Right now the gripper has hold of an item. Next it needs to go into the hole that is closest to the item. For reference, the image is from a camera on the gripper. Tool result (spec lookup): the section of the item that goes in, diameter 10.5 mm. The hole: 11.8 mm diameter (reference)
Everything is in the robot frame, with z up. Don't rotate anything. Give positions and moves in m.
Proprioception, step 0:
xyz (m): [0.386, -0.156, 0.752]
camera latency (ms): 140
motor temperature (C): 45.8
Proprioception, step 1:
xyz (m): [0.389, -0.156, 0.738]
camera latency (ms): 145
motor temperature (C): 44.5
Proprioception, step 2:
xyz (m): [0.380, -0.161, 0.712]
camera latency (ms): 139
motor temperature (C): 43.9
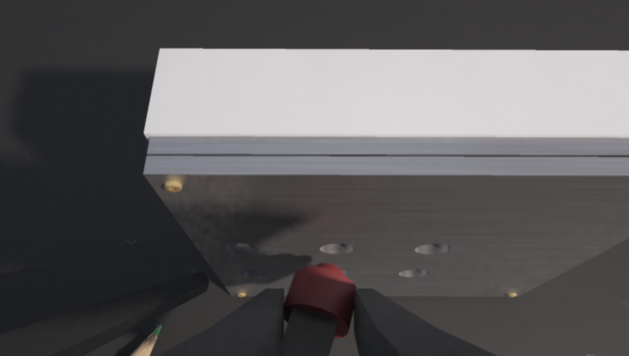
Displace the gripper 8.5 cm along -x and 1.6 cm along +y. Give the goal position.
[0.295, -0.145, 0.712]
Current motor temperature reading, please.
43.9 C
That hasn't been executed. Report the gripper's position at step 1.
[0.389, -0.156, 0.738]
